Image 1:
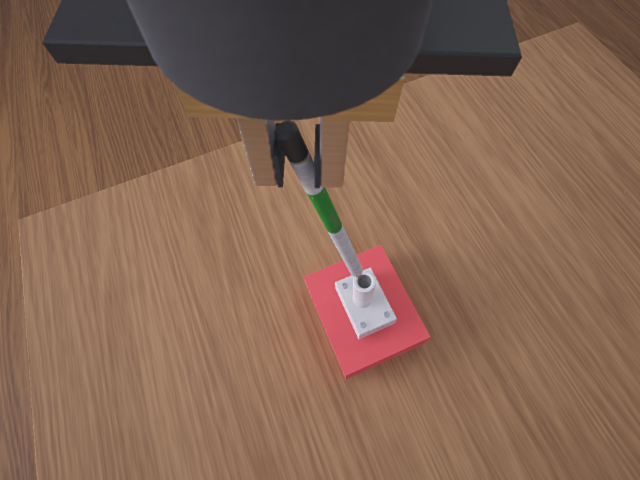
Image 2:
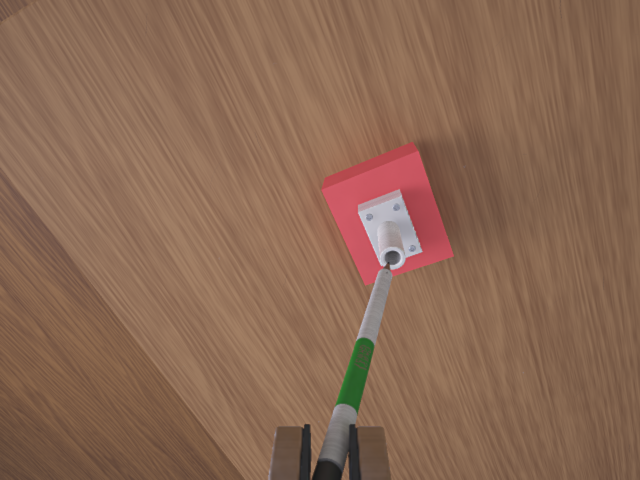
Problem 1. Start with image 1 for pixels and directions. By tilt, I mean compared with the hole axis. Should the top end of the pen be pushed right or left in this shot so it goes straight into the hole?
Right.
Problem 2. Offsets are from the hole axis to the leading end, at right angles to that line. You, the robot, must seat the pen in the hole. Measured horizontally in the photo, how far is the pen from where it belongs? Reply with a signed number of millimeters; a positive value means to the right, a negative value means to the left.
-3 mm
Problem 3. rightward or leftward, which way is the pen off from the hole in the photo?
leftward
